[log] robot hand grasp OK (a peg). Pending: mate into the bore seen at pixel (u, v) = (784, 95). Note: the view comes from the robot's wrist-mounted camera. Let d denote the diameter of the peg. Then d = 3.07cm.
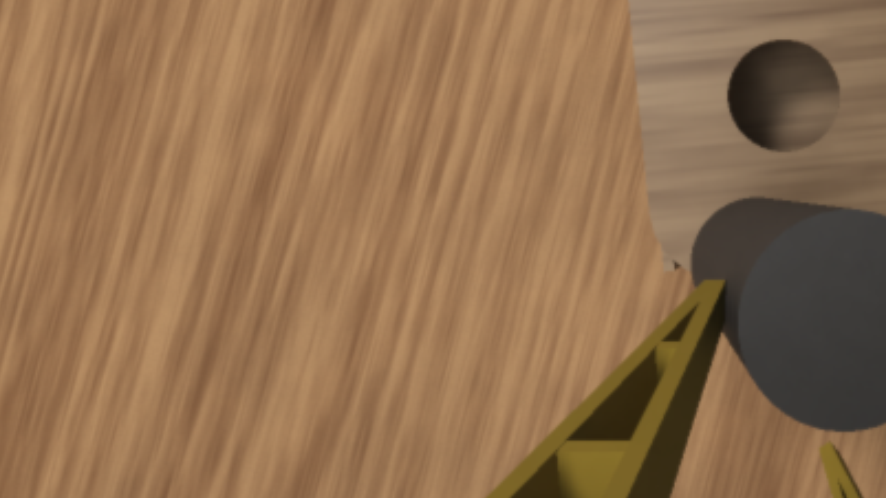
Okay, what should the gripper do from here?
Tilt the peg's upper end 9° left, pivoting on its bottom. Shift the peg 5.4 mm right and 42.5 mm toward the top of the picture. Then push it straight in.
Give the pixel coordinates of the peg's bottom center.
[756, 262]
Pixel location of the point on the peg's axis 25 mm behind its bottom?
[770, 271]
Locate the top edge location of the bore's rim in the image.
[784, 39]
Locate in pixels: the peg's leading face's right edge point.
[821, 261]
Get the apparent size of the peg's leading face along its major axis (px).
132
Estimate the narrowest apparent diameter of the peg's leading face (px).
129
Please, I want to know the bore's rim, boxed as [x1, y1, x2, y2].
[727, 39, 840, 151]
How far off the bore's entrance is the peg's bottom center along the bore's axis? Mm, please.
Can't tell exactly from nearly end-on: probably 32 to 63 mm. A side view would help.
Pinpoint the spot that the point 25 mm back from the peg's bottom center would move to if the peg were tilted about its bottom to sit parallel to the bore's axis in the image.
[751, 272]
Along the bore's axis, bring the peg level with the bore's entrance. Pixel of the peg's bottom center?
[764, 249]
